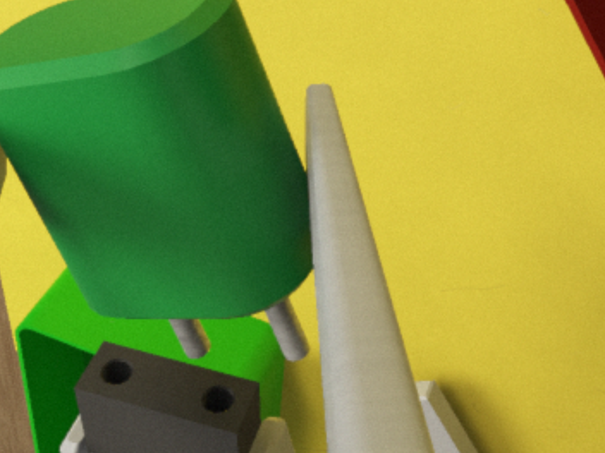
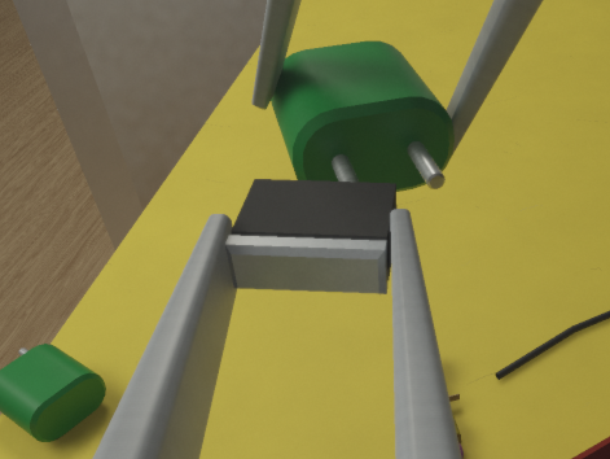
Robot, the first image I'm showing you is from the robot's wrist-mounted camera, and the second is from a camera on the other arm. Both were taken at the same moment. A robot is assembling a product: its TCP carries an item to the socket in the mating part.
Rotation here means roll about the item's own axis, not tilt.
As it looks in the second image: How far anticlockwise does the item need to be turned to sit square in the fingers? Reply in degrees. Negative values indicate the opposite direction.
-24

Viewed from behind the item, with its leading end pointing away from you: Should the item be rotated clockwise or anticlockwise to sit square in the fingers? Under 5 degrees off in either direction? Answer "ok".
Anticlockwise

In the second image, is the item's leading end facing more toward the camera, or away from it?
Toward

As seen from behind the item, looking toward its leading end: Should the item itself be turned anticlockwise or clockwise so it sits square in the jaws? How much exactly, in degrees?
24 degrees anticlockwise

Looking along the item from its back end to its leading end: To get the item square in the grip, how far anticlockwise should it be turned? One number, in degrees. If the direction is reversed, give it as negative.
24
